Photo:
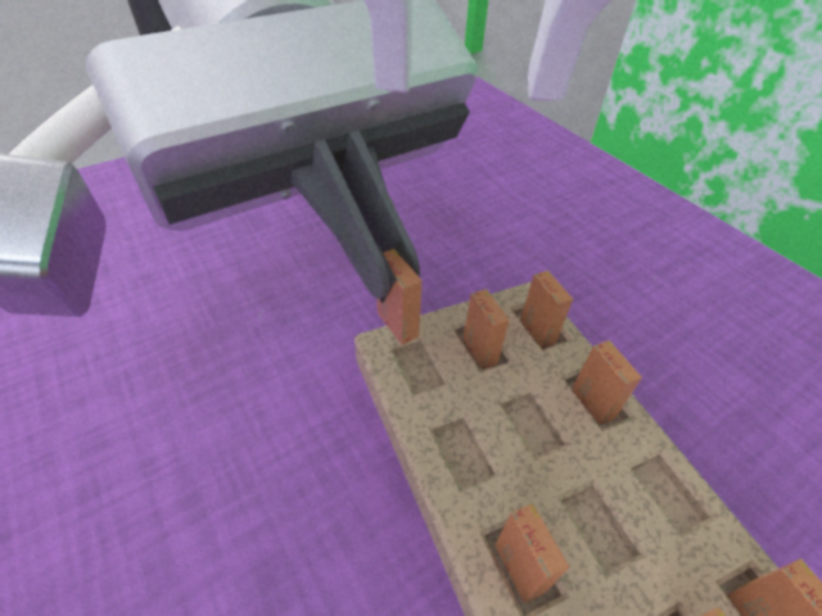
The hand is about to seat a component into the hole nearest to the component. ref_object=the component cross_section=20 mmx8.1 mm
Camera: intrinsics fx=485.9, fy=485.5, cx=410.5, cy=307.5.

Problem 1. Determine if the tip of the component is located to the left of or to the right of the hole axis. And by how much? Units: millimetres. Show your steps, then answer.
Tip at (397, 325), hole at (418, 364)
Gap along the axis ≈ 26.1 mm
Pushed straight in, it lands at (397, 362)
Its miss has a component of 20.7 px to the left
Scale that way ≈ 2.2 px/mm
Offset = 20.7 / 2.2 = 9.4 mm
=> 9.4 mm left

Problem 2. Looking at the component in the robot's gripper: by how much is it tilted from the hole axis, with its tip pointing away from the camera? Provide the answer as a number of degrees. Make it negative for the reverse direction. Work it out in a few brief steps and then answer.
If it were straight, the component would be seen about 40° from end-on
It's seen about 40° from end-on
Its tail end leans 40 - 40 = 0°
=> 0

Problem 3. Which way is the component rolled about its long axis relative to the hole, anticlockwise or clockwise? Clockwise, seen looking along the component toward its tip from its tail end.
anticlockwise

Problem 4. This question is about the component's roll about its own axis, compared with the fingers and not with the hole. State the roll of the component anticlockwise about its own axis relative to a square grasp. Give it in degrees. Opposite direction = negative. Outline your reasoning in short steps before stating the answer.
Across its tip, its midline runs from (389, 329) to (406, 321)
Square in the fingers, that would run from (389, 329) to (406, 321)
So it's rolled about 0°
=> 0

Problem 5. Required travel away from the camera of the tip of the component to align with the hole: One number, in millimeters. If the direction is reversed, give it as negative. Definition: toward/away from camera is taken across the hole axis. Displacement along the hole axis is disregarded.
-0.5

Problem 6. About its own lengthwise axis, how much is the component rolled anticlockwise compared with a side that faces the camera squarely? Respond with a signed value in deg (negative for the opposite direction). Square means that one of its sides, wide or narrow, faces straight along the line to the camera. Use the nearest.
31

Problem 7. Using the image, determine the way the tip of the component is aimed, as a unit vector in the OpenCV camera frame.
[-0.03, 0.67, 0.74]

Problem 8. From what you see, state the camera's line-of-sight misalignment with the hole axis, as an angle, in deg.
36

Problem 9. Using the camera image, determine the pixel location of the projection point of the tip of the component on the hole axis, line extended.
(420, 327)

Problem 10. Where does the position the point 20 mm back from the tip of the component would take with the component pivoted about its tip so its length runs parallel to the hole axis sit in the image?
(398, 292)
